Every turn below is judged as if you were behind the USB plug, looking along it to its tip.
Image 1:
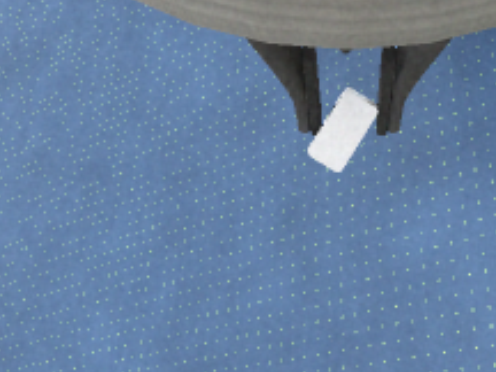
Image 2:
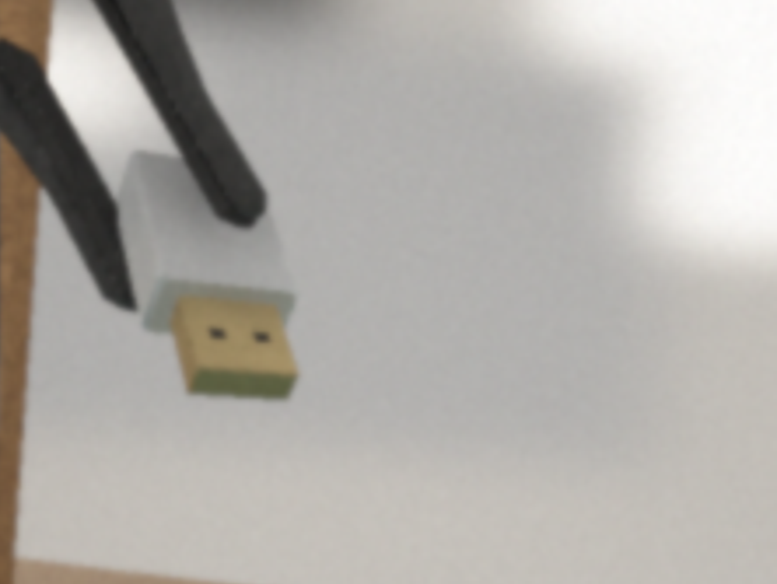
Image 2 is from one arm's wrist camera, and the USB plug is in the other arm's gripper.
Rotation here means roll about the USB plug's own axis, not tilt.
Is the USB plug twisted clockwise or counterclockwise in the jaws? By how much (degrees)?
32° clockwise

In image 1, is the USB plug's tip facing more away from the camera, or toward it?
away

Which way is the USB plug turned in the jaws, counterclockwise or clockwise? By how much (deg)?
32° clockwise
